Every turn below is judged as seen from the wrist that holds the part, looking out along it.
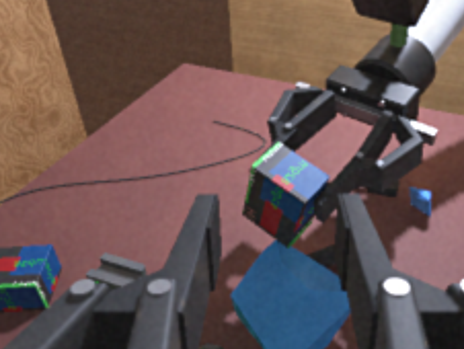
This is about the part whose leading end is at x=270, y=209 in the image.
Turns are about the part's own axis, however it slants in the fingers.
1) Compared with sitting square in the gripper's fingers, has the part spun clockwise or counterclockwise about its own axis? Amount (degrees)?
15° counterclockwise
